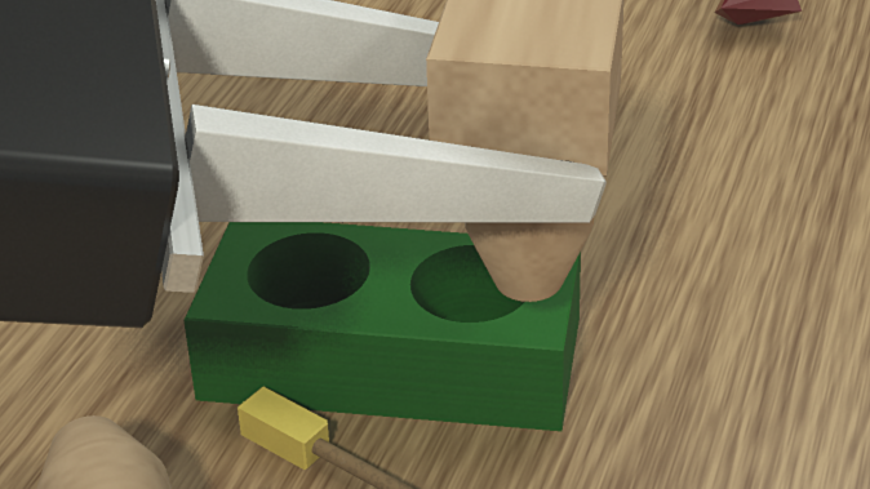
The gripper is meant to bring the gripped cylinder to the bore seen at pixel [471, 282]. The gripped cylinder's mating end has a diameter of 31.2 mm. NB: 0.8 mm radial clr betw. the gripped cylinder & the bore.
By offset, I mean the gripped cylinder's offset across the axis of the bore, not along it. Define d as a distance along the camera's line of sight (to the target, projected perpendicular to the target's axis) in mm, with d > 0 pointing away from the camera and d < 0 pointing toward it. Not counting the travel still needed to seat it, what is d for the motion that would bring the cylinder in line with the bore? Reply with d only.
25.7
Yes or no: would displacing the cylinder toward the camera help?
No
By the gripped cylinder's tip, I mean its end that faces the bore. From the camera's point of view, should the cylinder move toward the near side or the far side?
Toward the far side.
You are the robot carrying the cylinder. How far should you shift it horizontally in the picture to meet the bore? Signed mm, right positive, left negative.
-14.7 mm
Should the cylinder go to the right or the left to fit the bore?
It should go to the left.
